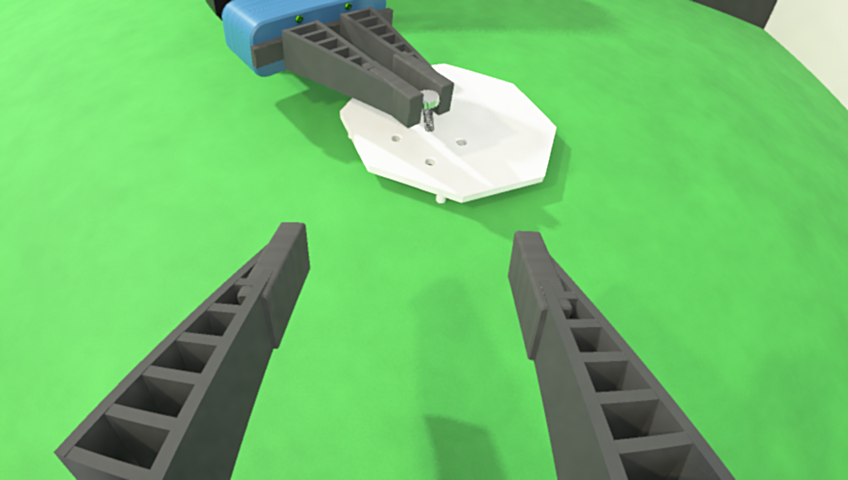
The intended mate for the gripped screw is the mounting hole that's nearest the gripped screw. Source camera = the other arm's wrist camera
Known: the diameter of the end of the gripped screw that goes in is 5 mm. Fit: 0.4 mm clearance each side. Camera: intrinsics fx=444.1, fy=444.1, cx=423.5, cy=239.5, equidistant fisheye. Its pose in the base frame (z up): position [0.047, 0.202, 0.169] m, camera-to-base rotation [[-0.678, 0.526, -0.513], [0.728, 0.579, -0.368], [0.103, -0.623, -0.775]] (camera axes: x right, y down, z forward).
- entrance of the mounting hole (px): [430, 161]
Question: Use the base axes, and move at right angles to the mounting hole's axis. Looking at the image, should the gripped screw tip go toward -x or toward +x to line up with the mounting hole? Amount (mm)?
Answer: -x, 2 mm
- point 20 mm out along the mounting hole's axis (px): [434, 131]
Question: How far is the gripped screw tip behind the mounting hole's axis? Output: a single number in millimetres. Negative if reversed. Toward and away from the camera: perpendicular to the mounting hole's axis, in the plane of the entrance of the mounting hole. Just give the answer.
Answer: -1
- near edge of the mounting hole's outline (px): [429, 164]
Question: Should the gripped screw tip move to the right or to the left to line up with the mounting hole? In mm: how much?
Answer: right, 3 mm
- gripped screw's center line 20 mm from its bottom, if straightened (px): [434, 97]
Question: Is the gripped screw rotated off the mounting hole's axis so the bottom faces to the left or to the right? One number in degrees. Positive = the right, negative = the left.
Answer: 10.9
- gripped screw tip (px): [429, 130]
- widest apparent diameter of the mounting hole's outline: 11 px
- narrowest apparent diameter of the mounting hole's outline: 7 px
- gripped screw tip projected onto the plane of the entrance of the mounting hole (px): [425, 161]
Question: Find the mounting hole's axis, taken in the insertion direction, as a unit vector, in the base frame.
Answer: [0.00, 0.00, -1.00]
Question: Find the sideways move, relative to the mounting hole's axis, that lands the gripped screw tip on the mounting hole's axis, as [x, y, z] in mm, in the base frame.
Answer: [-2.1, 1.8, 0.0]
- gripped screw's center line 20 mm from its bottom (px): [426, 97]
